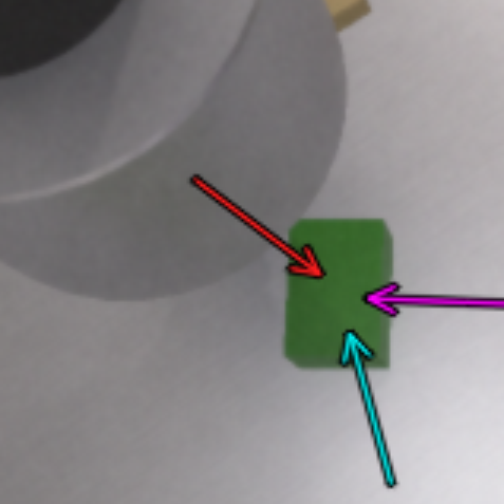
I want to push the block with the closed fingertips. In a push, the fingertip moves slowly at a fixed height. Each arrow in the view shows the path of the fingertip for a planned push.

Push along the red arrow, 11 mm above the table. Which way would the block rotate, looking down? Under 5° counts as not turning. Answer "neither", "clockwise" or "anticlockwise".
clockwise
